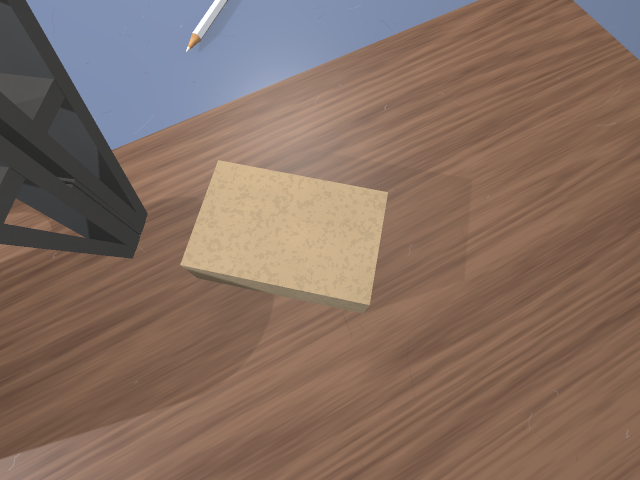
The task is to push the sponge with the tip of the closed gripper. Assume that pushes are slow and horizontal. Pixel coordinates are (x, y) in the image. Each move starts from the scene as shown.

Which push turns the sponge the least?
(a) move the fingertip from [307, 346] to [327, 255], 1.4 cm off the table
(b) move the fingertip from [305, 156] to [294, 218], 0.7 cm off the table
(b)
